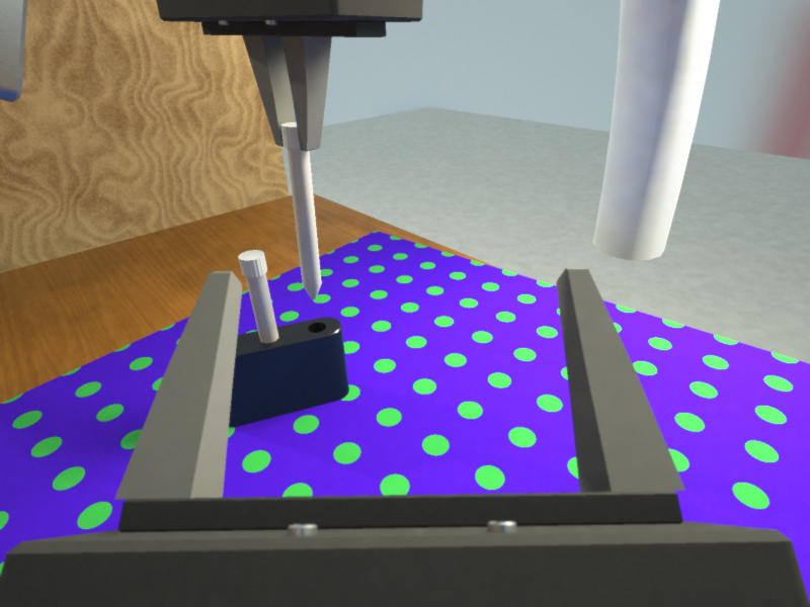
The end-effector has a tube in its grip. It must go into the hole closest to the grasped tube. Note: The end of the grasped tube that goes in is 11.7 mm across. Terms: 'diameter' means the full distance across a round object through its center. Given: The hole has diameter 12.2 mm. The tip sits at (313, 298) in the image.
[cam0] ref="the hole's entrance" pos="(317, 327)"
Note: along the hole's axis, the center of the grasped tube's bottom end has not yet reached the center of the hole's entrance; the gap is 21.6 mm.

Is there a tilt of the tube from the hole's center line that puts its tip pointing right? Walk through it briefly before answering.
Tip at (313, 298)
50 mm back along its center line: (305, 224)
If it were straight, that would be at (302, 225)
The difference has a component of 3.4 px right
At about 1.73 px/mm, that's 3.4 / 1.73 = 2.0 mm
Its rear end leans asin(2.0 / 50) = 2° that way, so its tip points left
Final answer: No

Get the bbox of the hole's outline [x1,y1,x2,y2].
[307, 322, 326, 332]

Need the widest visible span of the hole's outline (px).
19 px

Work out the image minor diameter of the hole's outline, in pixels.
10 px

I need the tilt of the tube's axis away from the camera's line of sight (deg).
61°

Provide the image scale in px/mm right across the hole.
1.5

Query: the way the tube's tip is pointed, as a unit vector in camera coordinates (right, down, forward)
[-0.01, 0.87, 0.50]

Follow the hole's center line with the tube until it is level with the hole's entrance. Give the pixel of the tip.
(317, 326)
